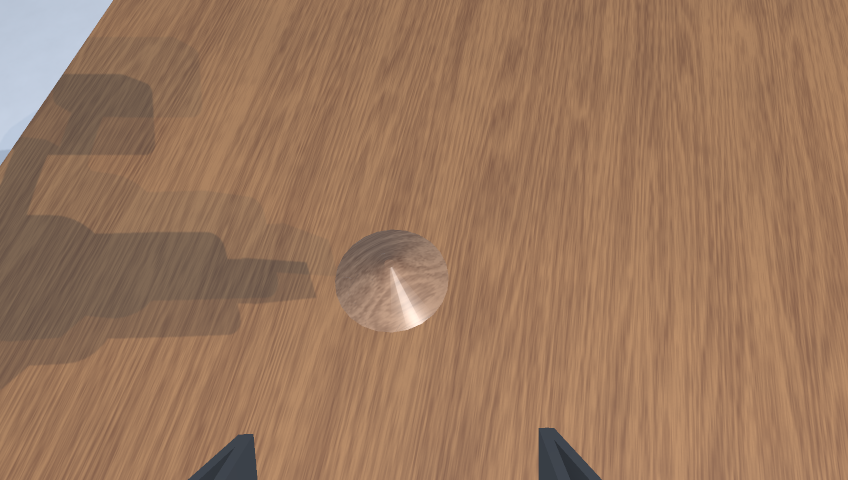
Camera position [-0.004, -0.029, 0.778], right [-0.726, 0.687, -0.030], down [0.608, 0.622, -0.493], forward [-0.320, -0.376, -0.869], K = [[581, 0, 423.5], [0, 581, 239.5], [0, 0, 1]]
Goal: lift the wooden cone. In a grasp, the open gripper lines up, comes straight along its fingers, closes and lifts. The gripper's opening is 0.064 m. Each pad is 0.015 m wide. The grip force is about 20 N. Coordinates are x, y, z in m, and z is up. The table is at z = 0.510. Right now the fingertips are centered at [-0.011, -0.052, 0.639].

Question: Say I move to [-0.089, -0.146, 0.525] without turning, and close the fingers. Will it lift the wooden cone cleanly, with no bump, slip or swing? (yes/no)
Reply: no

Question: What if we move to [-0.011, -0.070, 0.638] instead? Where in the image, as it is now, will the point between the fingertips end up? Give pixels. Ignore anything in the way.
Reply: [345, 402]

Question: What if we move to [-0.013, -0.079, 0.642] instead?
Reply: [324, 366]

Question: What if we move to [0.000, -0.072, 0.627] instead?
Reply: [312, 437]
